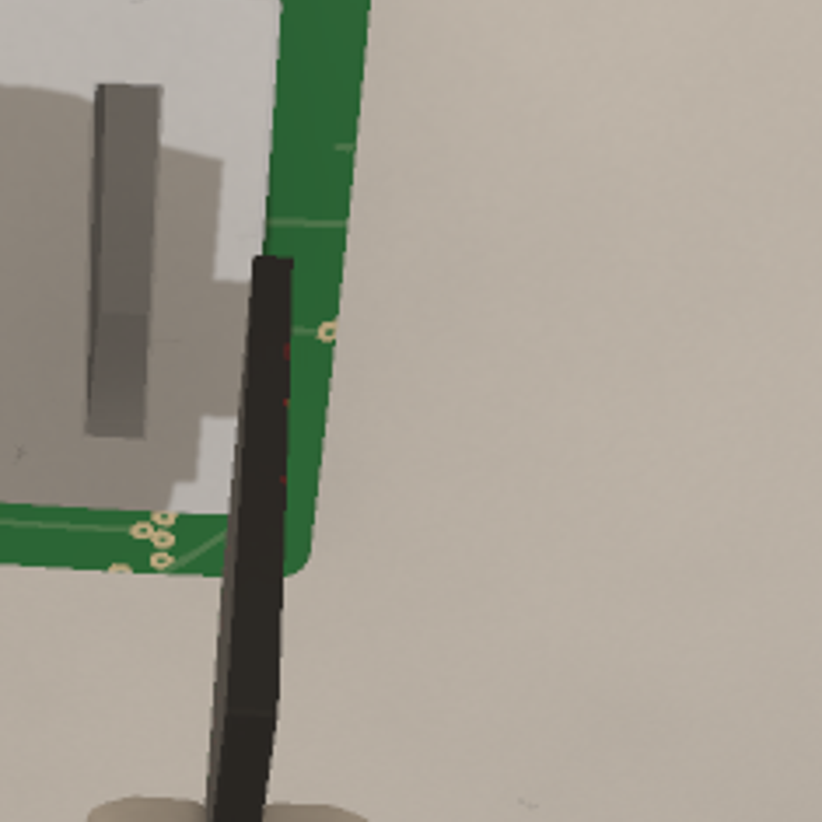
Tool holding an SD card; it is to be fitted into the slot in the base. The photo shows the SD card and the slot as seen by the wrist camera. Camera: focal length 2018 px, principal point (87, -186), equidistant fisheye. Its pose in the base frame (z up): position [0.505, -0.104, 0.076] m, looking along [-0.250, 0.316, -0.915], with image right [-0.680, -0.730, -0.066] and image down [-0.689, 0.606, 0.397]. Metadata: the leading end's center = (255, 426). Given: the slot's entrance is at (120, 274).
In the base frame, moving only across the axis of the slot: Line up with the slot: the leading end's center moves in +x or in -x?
+x
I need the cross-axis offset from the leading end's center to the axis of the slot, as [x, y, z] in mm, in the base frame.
[8.9, 2.5, 0.0]
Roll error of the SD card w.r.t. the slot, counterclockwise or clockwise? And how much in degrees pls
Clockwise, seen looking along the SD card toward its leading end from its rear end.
Clockwise, 0.6°
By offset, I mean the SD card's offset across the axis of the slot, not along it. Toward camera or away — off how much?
5 mm away from the camera.
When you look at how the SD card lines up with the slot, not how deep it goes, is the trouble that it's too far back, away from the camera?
Yes
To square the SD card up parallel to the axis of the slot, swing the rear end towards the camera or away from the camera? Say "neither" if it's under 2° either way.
neither
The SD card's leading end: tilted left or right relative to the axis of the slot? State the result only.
Right
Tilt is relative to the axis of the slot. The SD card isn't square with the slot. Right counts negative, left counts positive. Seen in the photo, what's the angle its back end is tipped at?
2.0°
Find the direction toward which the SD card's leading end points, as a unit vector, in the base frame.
[-0.03, -0.02, -1.00]
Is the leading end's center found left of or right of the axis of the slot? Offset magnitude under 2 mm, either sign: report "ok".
Right
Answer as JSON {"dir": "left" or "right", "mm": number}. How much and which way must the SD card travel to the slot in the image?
{"dir": "left", "mm": 8}
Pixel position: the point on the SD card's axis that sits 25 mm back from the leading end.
(236, 768)
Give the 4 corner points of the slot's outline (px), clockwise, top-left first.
(95, 85), (159, 88), (143, 441), (85, 438)
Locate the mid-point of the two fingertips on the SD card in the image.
(229, 818)
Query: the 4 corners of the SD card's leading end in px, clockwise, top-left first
(253, 252), (293, 255), (257, 579), (221, 576)
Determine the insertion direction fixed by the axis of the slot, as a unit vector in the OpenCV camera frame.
[0.07, -0.40, 0.92]
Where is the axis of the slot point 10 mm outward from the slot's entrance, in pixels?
(110, 385)
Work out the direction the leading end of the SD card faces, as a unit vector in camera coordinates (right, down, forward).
[0.10, -0.39, 0.92]
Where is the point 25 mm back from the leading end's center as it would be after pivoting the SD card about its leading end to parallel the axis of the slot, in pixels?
(255, 771)
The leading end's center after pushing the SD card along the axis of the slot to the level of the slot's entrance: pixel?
(255, 344)
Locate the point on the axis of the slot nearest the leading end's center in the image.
(113, 356)
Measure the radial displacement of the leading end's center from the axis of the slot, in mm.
9 mm
